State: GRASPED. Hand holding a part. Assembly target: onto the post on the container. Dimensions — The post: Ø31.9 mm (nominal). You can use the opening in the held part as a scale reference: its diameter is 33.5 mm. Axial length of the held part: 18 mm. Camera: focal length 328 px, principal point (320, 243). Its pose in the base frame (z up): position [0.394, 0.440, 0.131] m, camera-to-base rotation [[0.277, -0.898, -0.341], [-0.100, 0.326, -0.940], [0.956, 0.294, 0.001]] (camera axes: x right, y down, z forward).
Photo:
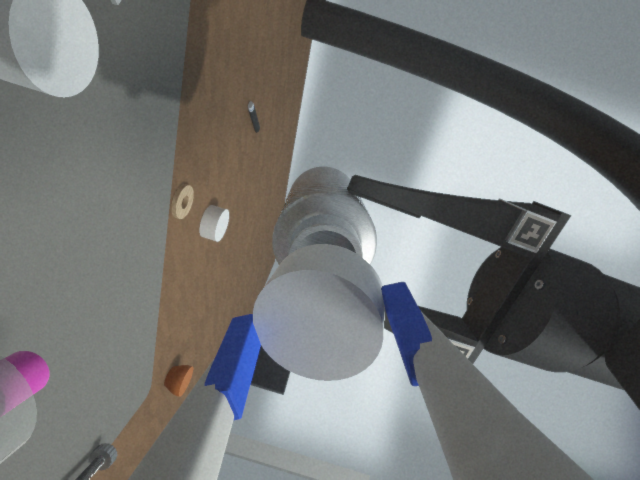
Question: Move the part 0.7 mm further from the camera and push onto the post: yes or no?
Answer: No. That move goes the wrong way. Swing the part's back end 11° to the right, pivoting on its leading end. Shift the part 0.7 mm nearer to the camera. Then guide it straight on.
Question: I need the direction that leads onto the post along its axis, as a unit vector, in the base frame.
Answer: [0.00, -0.99, -0.10]
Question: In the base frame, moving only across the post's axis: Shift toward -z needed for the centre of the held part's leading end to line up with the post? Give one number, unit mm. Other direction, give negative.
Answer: 0.3
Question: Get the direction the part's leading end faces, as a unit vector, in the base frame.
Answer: [0.09, -0.99, 0.07]
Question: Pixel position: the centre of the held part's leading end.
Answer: (327, 296)
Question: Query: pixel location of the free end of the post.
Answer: (325, 260)
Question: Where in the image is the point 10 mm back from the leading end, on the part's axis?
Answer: (321, 313)
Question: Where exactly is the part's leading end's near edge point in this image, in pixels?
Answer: (324, 243)
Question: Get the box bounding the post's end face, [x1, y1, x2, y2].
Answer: [288, 225, 362, 292]
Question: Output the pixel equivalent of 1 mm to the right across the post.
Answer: 2.4
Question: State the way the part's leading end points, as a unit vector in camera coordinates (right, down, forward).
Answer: [0.19, -0.39, 0.90]
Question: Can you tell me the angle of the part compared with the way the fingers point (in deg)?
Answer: 11
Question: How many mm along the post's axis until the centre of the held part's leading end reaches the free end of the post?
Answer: 28.2 mm
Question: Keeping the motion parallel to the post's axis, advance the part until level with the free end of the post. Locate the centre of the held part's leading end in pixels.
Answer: (325, 261)
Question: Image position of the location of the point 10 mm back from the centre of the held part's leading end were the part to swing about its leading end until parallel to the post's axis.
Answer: (327, 312)
